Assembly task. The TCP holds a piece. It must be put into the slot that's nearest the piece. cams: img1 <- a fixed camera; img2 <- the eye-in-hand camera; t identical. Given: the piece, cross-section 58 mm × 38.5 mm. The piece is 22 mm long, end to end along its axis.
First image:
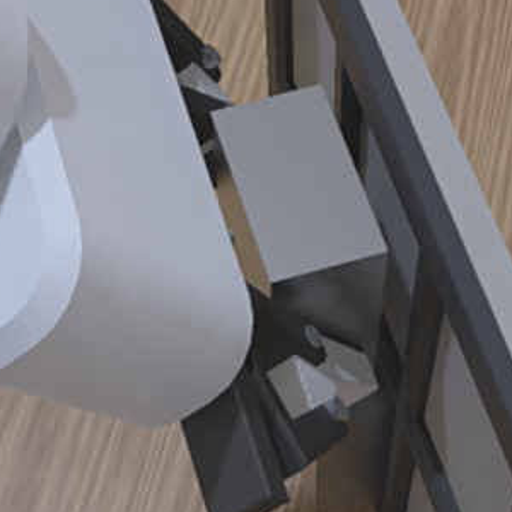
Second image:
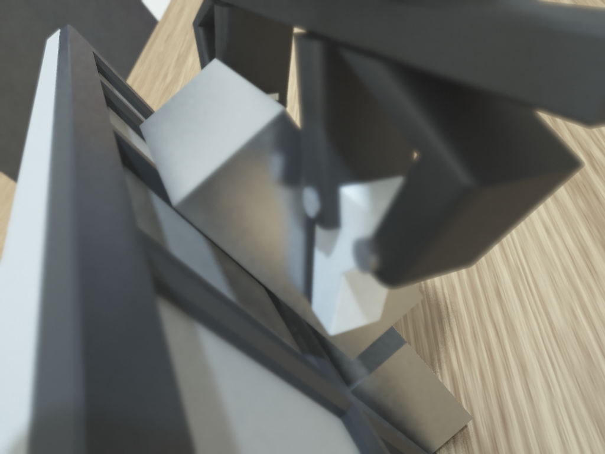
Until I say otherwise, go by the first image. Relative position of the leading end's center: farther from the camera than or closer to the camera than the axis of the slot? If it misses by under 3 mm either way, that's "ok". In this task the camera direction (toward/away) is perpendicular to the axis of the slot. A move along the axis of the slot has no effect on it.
ok

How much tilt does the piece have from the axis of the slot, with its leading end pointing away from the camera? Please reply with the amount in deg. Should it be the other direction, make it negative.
1

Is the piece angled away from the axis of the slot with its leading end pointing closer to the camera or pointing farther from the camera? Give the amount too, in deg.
1° farther

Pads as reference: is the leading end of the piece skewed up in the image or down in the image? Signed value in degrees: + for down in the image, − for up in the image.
0
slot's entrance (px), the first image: (371, 243)
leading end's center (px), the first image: (347, 249)
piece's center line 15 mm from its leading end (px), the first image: (276, 268)
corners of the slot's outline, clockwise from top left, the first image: (345, 74), (414, 244), (395, 390), (338, 241)
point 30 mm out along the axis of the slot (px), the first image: (228, 281)
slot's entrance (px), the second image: (231, 262)
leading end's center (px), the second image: (249, 247)
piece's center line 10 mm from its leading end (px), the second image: (283, 217)
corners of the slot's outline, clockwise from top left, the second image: (120, 138), (273, 279), (336, 378), (146, 228)
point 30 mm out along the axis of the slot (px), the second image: (334, 172)
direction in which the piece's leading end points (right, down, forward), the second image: [-0.75, 0.66, 0.01]
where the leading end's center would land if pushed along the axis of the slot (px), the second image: (231, 262)
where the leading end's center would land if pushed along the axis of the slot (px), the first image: (371, 243)
